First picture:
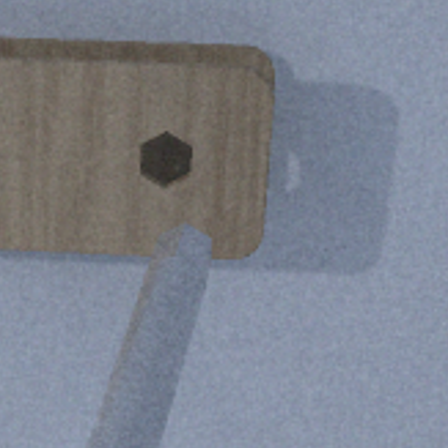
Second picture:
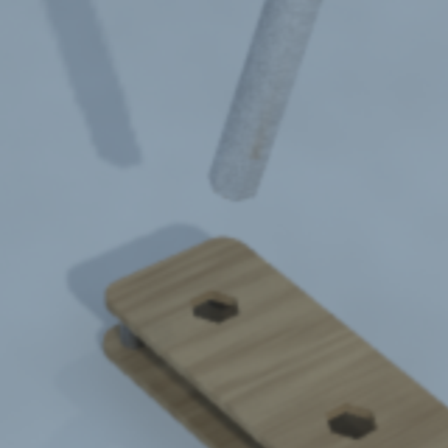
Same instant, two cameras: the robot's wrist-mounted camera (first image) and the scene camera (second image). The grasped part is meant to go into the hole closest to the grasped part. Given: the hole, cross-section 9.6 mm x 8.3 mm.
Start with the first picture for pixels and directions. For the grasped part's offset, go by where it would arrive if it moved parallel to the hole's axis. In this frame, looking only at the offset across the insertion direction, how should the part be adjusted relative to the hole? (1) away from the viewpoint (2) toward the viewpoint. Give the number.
2

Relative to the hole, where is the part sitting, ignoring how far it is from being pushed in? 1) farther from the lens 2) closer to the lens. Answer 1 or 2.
1

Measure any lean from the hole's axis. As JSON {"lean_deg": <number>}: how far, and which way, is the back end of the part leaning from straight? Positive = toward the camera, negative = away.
{"lean_deg": -11}

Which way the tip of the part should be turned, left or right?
It should be turned to the left.

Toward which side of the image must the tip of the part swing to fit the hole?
Left

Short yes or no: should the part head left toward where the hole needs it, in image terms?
Yes

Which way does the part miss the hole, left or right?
right

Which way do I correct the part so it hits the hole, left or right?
left
